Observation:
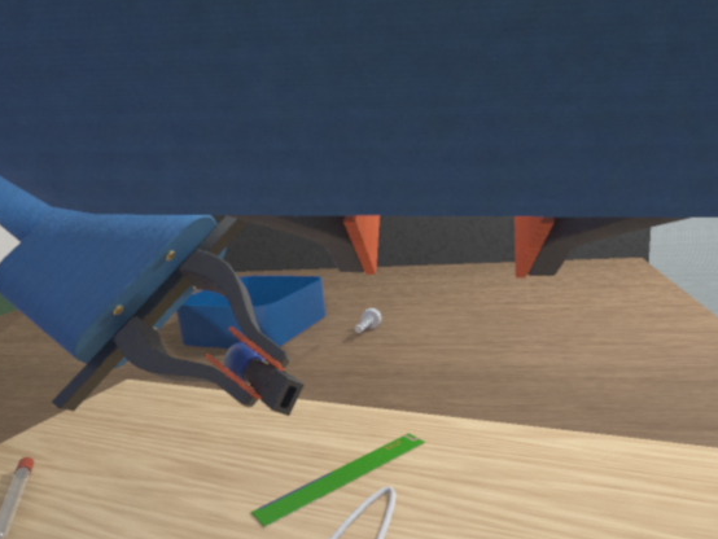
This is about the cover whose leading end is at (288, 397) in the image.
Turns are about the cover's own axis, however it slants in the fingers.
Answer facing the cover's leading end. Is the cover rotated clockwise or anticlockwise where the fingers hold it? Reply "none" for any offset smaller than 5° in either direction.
anticlockwise
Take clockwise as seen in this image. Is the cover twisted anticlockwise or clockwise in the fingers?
anticlockwise
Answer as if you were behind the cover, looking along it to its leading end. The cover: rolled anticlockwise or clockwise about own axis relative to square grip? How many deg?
clockwise, 15.7°
